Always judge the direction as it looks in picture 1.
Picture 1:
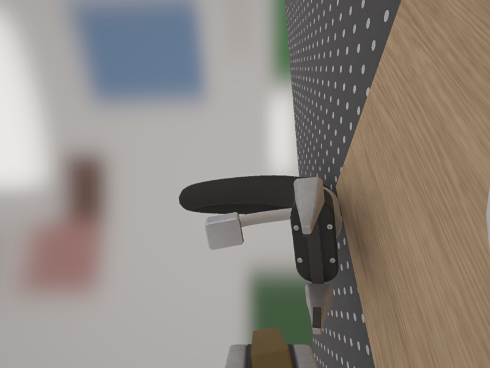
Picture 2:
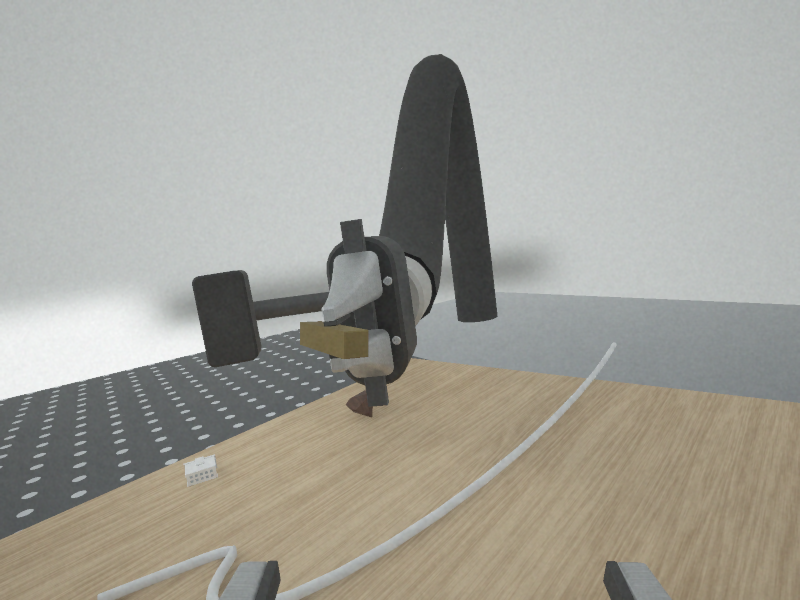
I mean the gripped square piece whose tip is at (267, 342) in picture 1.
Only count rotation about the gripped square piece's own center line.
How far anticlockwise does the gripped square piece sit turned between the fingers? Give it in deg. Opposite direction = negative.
10

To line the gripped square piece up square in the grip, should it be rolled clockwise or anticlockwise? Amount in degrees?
Clockwise, 10°
